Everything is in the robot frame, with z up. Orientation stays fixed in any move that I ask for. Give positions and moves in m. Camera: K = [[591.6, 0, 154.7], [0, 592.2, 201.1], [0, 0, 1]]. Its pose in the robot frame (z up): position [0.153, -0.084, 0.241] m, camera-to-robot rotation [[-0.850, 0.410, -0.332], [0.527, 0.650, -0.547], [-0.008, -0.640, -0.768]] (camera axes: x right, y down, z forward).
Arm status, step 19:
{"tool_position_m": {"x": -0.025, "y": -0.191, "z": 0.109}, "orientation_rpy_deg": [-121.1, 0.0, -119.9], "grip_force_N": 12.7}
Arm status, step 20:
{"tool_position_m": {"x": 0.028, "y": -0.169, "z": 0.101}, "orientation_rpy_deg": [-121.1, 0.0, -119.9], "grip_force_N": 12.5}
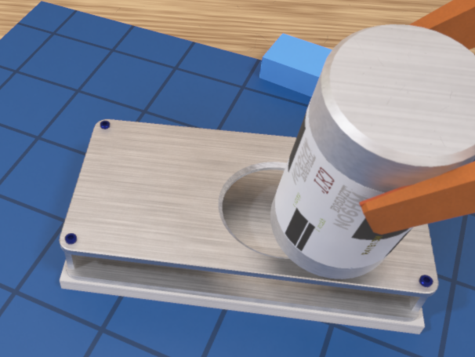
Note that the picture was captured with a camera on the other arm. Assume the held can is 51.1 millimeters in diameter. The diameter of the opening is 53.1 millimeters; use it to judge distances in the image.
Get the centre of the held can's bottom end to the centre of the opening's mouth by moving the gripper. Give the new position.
{"x": 0.032, "y": -0.194, "z": 0.089}
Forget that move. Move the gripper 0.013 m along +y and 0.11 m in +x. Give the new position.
{"x": 0.138, "y": -0.156, "z": 0.101}
